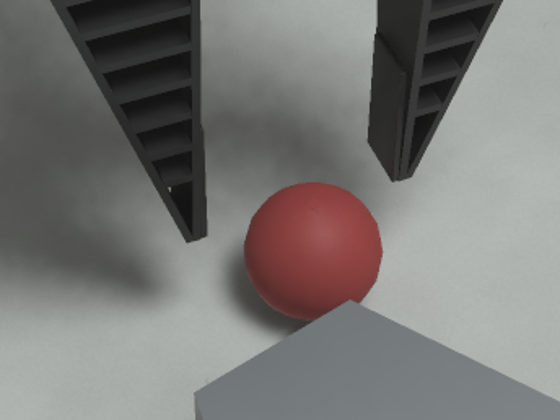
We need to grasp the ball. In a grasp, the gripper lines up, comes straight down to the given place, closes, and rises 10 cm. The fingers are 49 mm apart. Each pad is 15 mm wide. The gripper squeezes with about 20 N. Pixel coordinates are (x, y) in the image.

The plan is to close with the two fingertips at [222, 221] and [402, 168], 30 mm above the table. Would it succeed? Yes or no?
No
